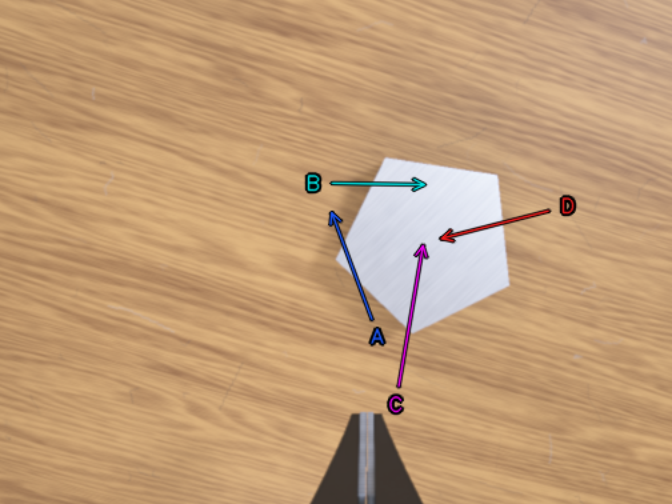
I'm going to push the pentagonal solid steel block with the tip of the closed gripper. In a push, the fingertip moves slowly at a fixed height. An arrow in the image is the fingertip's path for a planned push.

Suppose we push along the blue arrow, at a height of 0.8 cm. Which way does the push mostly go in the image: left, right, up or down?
up

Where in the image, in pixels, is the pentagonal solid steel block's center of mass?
(425, 241)

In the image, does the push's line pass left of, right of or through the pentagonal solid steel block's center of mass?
Left of it

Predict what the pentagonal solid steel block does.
It slides, and turns clockwise by about 20° (seen from above).
